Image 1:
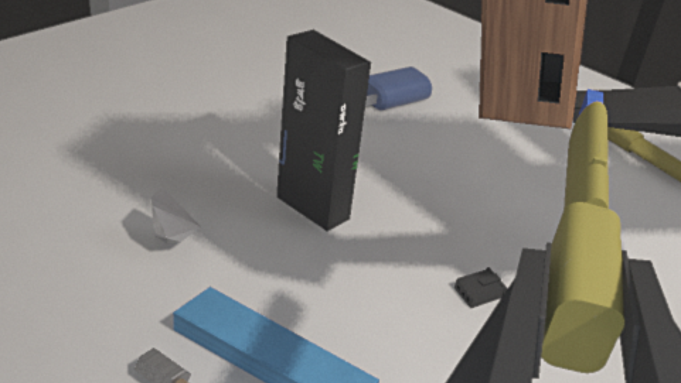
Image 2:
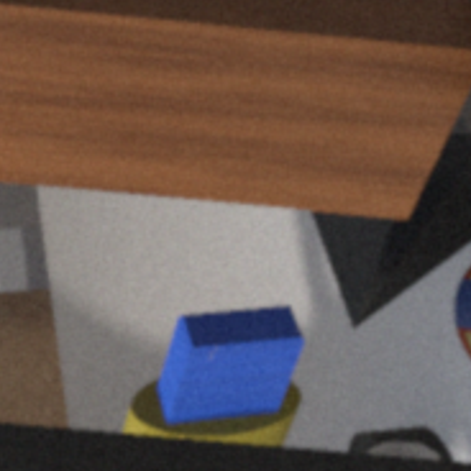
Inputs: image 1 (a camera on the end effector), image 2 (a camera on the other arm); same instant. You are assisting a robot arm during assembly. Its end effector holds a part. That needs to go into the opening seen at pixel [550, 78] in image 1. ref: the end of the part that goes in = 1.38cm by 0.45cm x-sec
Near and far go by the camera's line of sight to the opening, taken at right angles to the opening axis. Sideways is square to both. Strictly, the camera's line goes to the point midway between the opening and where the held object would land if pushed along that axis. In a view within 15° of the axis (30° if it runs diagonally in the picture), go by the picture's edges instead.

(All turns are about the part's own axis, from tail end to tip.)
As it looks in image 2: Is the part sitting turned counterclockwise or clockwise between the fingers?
counterclockwise
